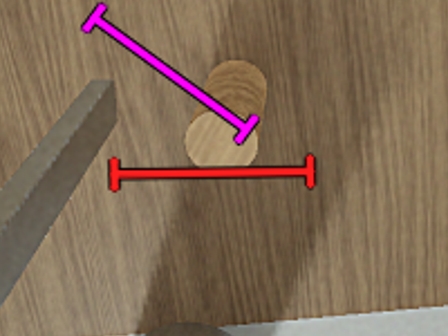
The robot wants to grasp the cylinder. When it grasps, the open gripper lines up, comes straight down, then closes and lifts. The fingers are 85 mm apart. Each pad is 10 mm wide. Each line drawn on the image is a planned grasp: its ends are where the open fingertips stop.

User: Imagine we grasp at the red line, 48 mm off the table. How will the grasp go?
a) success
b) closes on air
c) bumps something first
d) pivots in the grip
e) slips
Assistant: e
